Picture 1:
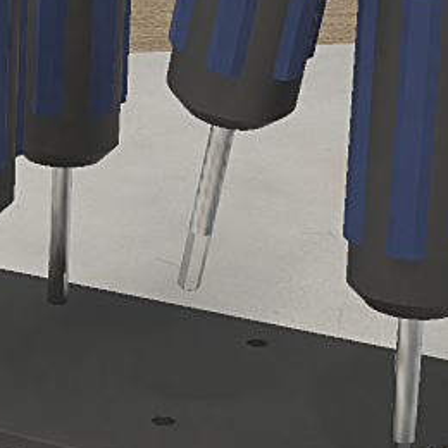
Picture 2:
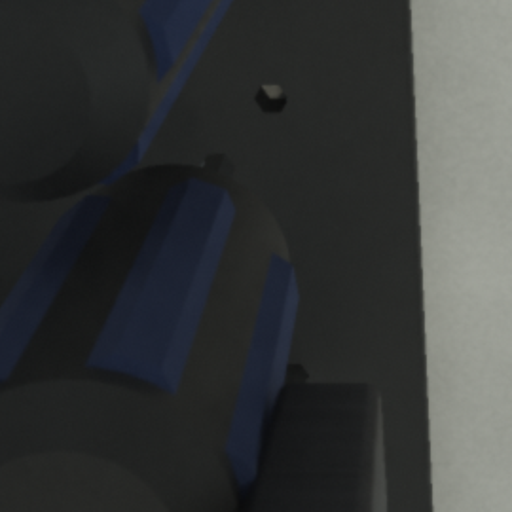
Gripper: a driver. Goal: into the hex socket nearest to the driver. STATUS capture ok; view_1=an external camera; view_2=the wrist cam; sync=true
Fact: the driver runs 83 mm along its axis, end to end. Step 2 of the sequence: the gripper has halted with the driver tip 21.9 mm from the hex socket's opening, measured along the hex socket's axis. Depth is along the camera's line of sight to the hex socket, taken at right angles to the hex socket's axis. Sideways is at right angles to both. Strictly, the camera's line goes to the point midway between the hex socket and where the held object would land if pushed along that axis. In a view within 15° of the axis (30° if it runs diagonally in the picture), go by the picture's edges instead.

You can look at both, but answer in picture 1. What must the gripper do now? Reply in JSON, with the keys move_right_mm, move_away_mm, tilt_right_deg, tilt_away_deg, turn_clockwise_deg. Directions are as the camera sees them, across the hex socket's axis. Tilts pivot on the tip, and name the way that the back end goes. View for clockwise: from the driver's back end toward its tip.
{"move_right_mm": -2.7, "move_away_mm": 0.0, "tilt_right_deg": -8, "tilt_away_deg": 12, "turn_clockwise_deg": 0}
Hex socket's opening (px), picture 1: (163, 421)
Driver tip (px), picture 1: (188, 286)
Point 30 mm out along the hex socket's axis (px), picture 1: (172, 233)
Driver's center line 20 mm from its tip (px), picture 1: (213, 171)
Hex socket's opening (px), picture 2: (271, 99)
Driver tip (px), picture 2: (217, 168)
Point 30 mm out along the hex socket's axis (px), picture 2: (211, 229)
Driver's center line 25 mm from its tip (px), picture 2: (187, 243)
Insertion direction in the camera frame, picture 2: [0.03, -0.39, 0.92]
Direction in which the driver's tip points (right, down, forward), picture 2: [-0.10, -0.19, 0.98]
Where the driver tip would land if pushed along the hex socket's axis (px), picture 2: (260, 78)
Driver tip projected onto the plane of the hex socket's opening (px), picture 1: (181, 422)
